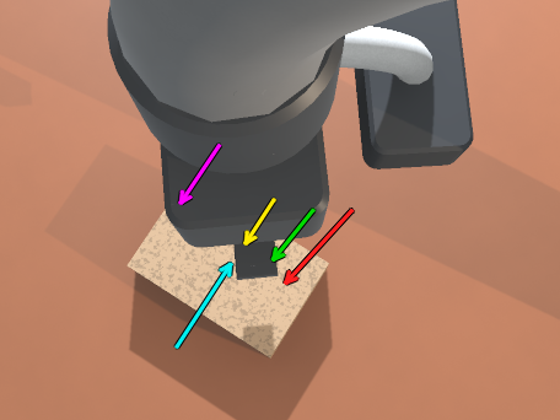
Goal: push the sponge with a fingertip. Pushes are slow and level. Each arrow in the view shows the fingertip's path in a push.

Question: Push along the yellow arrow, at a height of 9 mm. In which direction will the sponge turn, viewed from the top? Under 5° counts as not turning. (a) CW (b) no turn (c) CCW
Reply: b
